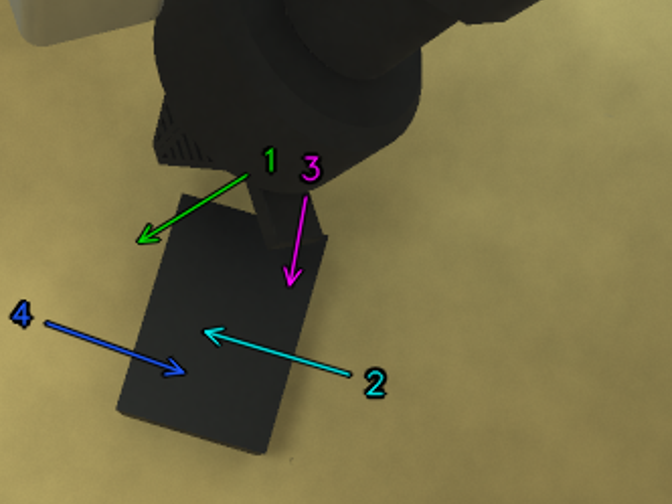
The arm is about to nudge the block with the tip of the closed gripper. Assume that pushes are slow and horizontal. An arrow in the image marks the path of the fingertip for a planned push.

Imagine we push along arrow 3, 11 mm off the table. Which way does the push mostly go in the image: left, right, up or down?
down

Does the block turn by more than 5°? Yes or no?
Yes
